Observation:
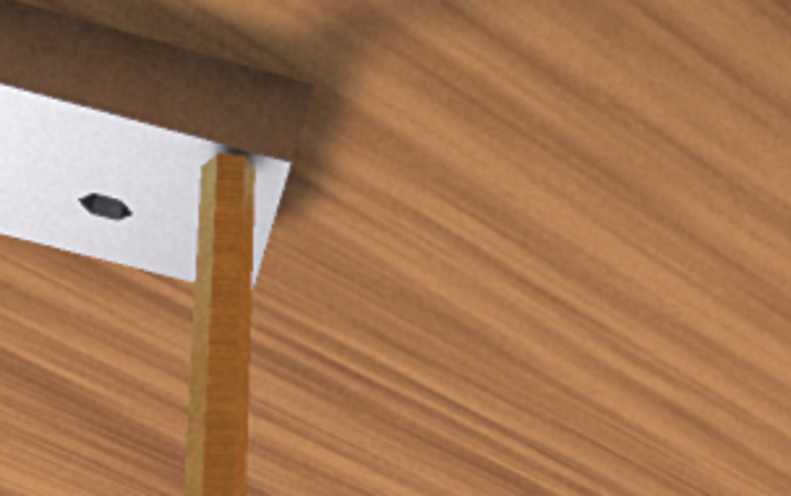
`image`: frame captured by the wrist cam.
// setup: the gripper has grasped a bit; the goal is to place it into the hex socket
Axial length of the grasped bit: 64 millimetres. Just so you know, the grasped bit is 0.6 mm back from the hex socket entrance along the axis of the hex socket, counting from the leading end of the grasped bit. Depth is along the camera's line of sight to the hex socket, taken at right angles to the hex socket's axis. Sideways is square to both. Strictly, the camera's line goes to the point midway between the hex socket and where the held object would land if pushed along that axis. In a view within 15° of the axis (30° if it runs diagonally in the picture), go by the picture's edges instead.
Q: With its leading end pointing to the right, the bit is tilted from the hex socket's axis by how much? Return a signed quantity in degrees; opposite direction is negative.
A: -11.6
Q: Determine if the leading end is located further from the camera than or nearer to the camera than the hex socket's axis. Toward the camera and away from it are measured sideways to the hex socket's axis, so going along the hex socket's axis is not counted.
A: Nearer
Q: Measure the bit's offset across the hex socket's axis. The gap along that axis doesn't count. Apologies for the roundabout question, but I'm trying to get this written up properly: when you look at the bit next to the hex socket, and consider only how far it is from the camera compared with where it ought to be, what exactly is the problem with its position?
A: It's too close to the camera
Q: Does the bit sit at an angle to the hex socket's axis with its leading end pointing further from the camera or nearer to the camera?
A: Further
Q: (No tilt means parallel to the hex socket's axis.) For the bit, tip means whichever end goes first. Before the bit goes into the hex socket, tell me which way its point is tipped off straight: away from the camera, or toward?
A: Away
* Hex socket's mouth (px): (105, 207)
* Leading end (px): (228, 166)
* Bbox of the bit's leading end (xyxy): [202, 151, 254, 180]
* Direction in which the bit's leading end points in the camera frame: [-0.16, -0.76, 0.63]
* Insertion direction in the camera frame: [0.10, -0.82, 0.56]
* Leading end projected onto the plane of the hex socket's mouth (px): (230, 159)
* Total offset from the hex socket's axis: 16.3 mm
